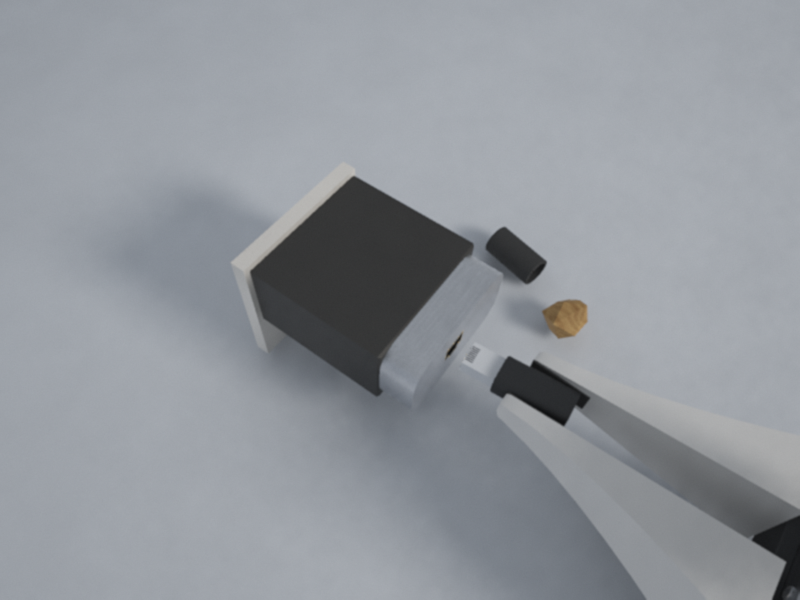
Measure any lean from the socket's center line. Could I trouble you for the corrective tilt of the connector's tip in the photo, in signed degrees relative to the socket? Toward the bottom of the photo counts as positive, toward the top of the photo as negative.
-3.9°

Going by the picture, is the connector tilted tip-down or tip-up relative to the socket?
tip-down

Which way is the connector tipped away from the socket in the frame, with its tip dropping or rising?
dropping

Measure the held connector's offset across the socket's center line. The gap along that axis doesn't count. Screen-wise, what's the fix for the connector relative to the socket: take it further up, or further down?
Take it further up on the screen.
